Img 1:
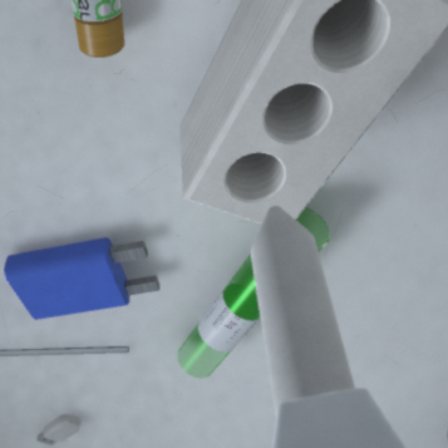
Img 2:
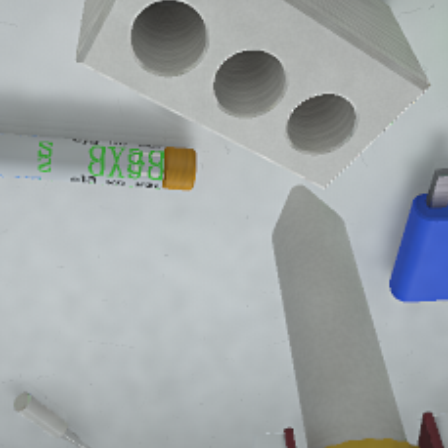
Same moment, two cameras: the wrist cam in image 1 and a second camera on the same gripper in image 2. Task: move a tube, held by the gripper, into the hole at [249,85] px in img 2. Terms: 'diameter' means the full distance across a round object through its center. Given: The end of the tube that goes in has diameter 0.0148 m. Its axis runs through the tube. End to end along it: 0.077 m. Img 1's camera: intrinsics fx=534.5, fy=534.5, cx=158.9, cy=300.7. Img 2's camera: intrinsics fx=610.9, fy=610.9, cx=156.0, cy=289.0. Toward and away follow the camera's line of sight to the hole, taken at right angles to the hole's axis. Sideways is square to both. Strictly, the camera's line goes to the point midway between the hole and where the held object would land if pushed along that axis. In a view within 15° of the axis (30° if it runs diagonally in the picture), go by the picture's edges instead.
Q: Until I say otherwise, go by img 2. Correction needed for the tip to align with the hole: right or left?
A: left

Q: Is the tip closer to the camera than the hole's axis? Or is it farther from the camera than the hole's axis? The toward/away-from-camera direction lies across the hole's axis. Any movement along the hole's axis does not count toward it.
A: farther

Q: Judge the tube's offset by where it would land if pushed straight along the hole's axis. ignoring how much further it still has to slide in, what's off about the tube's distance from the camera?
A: it's too far
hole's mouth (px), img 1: (297,114)
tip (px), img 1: (274,211)
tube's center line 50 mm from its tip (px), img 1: (312,387)
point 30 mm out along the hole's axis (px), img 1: (319,185)
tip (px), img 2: (298,191)
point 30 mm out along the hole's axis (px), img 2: (264,166)
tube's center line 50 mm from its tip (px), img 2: (344,391)
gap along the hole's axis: 26.8 mm
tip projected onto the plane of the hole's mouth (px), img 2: (282,119)
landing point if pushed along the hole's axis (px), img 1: (261,148)
